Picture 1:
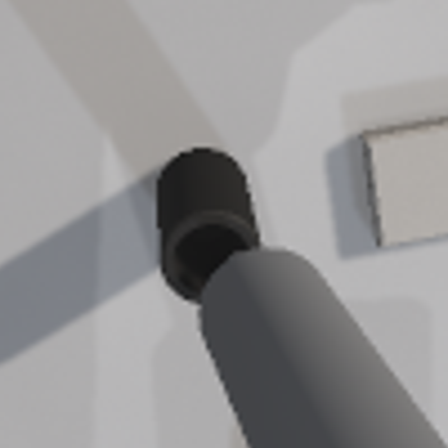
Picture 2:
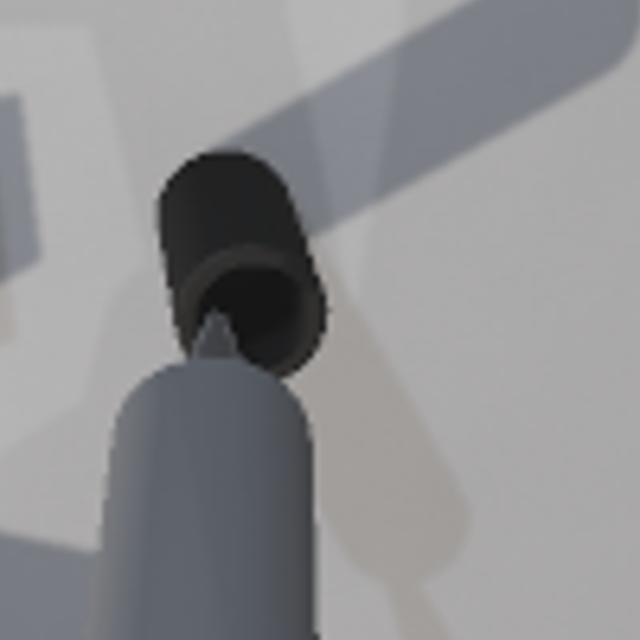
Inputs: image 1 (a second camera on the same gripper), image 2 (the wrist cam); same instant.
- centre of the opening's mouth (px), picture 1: (211, 260)
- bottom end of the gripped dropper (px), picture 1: (235, 259)
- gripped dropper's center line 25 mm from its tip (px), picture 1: (278, 335)
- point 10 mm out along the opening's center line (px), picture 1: (216, 296)
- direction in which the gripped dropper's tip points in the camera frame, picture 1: [-0.16, -0.12, 0.98]
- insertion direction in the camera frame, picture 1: [-0.06, -0.22, 0.97]
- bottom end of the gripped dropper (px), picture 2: (216, 320)
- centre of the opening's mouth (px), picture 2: (251, 318)
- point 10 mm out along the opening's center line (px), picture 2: (266, 373)
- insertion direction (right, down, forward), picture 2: [0.10, -0.36, 0.93]
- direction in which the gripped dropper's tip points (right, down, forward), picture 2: [0.19, -0.44, 0.87]
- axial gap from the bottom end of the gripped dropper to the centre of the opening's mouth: 0 mm
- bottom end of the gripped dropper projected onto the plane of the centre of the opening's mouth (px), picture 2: (216, 319)
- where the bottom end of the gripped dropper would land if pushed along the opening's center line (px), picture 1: (235, 258)

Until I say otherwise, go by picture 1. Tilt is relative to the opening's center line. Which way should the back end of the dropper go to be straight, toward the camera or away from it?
Away from the camera, by 4.5°.

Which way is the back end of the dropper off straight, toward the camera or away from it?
Toward the camera, by 4.5°.

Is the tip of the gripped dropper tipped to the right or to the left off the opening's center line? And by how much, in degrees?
6.2 degrees left
